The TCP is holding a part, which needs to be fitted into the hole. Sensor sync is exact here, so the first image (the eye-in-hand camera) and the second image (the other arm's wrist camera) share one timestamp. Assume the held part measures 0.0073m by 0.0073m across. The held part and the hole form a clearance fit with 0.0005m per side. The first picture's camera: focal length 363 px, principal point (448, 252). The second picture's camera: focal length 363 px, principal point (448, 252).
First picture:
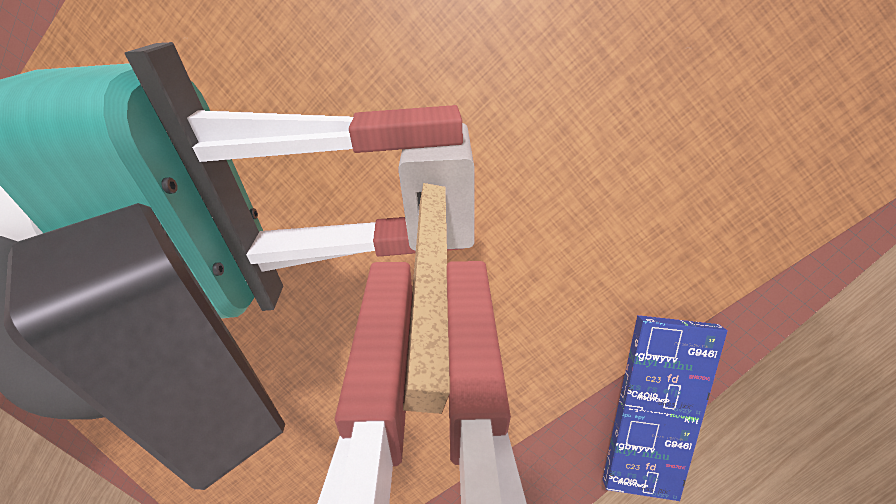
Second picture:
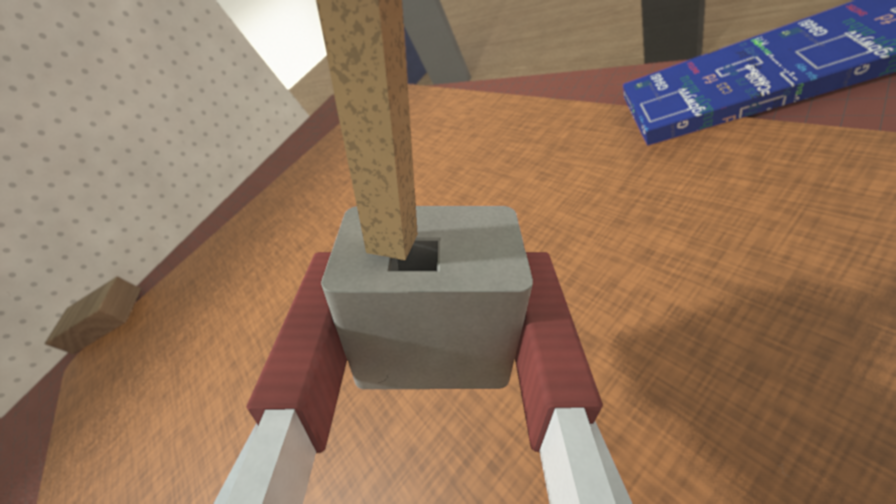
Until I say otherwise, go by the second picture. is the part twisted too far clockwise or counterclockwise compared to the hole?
clockwise

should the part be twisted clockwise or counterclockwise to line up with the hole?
counterclockwise

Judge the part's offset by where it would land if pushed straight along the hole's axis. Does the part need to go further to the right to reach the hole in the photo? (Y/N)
Y

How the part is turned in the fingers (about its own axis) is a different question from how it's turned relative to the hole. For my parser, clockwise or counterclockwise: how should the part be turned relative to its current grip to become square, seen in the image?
counterclockwise

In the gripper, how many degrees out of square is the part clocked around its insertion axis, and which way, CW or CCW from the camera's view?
11° CW

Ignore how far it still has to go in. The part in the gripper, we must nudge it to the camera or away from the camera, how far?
To the camera, 1.8 mm.

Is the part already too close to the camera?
No

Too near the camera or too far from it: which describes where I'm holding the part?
Too far from it.
